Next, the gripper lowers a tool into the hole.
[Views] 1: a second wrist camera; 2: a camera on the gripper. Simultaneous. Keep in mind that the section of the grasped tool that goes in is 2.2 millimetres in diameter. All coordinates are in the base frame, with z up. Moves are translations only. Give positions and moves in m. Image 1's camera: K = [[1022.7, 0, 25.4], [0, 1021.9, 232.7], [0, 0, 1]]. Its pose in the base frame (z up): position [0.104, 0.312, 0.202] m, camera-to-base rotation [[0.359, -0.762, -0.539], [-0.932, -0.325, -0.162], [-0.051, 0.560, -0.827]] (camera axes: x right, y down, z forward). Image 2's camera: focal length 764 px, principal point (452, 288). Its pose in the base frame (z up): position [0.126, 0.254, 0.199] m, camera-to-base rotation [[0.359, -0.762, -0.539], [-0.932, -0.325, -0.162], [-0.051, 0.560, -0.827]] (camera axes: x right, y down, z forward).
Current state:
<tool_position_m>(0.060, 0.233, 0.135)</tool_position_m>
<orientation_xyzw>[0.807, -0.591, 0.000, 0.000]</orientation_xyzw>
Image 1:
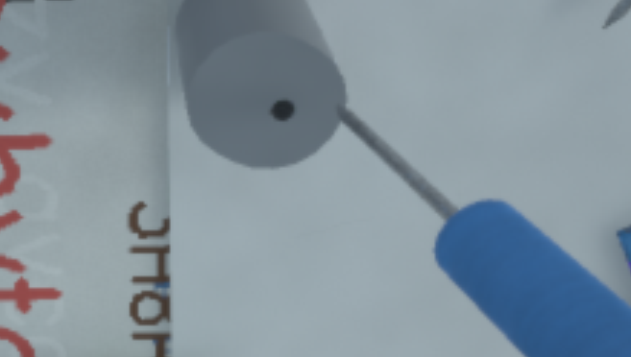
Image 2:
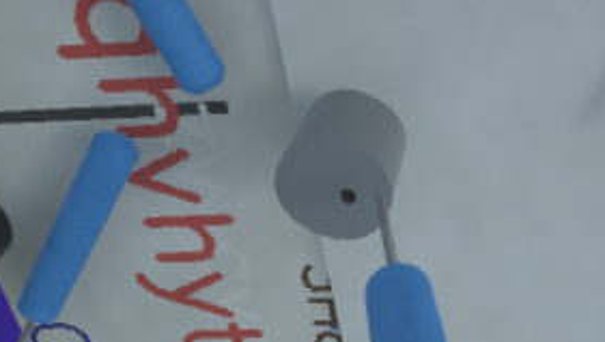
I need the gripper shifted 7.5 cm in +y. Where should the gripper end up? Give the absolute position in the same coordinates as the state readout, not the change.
(0.060, 0.308, 0.135)
